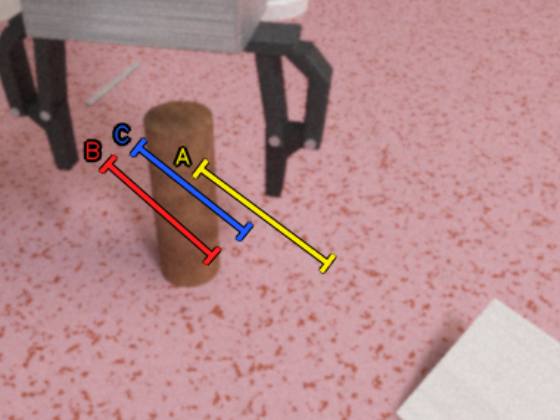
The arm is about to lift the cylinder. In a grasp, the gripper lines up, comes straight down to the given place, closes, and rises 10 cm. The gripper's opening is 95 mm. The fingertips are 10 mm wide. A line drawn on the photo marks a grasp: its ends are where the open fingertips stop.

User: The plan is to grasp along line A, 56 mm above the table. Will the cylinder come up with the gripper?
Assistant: No.
